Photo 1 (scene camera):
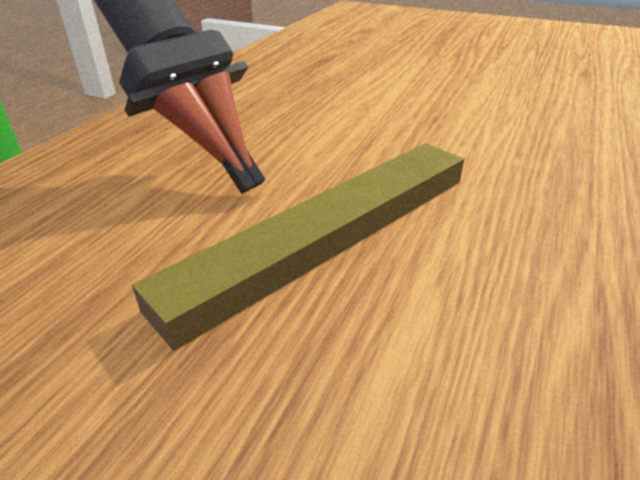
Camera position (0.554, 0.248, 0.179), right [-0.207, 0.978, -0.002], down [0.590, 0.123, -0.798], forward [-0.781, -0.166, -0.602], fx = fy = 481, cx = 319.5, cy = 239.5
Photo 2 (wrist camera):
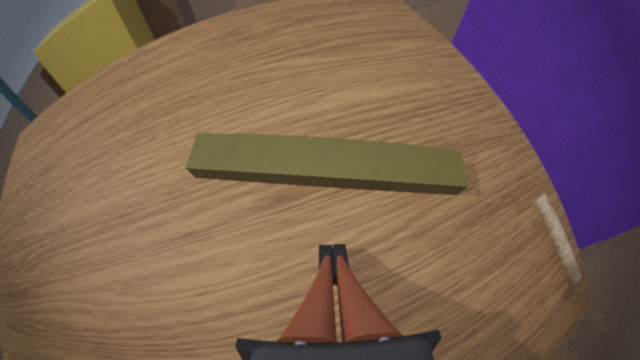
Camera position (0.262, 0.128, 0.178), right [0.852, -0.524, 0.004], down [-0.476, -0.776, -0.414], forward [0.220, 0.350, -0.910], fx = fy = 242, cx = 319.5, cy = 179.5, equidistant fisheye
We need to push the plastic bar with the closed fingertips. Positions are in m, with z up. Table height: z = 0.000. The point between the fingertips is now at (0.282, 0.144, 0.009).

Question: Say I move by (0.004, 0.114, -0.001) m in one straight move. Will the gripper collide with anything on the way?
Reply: Yes
